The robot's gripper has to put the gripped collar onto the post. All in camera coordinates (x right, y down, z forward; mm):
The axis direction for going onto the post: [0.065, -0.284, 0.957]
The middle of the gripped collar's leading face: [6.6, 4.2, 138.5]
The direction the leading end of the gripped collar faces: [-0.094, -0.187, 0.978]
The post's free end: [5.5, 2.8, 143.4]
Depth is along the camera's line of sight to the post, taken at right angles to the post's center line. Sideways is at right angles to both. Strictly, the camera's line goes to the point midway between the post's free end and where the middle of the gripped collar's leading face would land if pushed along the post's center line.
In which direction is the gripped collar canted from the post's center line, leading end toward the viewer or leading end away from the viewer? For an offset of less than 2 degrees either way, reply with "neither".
Away

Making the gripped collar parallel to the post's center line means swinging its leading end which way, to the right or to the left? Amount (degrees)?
9 degrees right

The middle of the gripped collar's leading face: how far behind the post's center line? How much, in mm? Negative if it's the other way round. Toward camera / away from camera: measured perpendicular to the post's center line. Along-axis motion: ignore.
-0.1

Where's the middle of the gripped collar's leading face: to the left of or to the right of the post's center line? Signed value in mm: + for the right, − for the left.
1.4
